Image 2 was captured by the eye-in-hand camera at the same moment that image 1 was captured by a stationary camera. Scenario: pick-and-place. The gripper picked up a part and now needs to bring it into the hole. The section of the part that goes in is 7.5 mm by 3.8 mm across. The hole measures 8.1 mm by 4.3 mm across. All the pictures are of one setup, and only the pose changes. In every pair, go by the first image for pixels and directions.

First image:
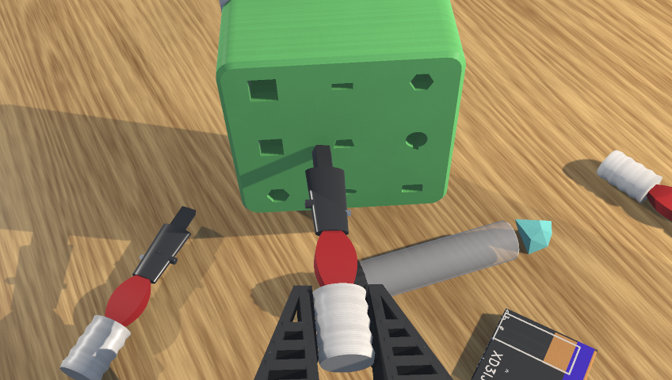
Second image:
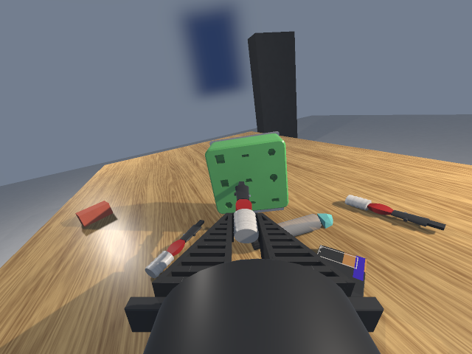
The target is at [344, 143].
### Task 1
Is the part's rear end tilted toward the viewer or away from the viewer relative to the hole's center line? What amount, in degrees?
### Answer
0.0°

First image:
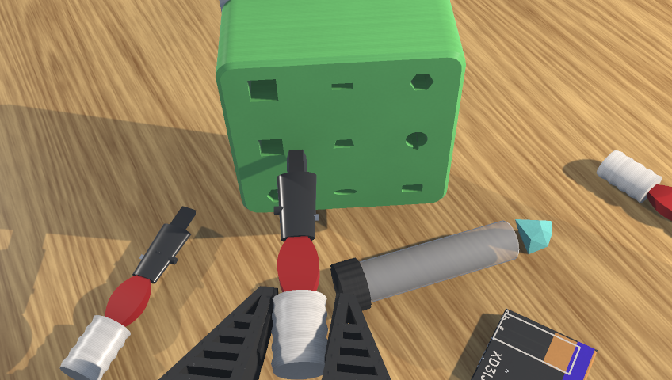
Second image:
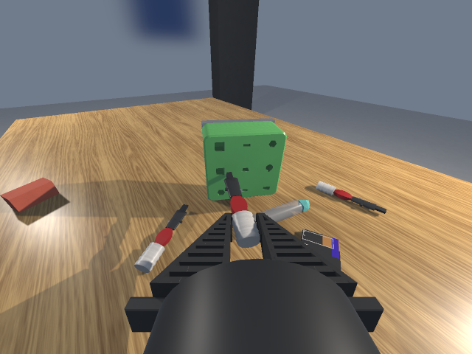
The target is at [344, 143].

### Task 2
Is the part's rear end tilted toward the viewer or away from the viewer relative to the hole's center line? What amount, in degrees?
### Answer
0.0°

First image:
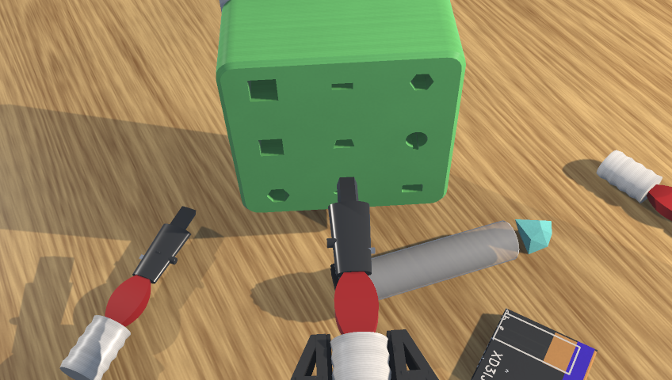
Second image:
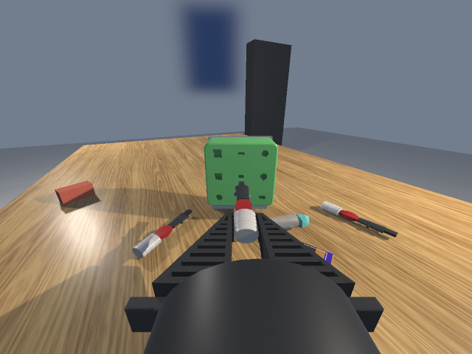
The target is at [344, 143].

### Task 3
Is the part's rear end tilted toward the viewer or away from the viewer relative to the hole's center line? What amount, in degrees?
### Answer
0.0°

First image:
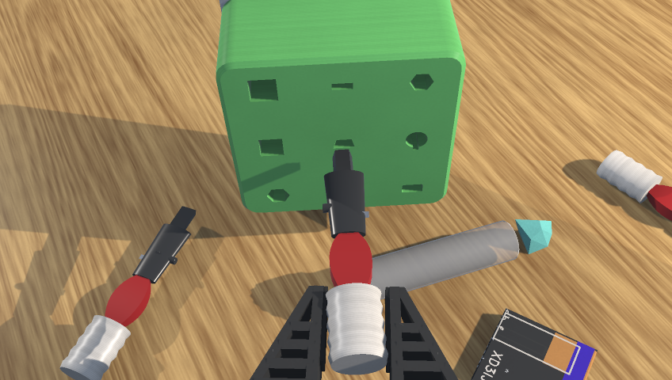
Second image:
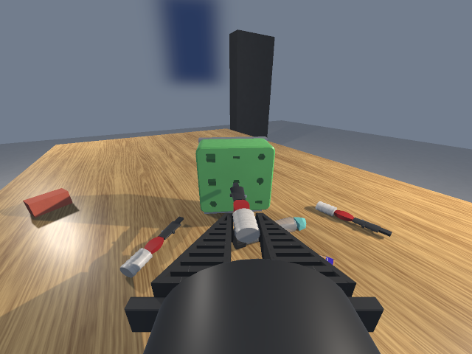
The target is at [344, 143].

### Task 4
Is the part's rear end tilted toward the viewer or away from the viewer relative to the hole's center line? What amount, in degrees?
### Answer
3.5° toward
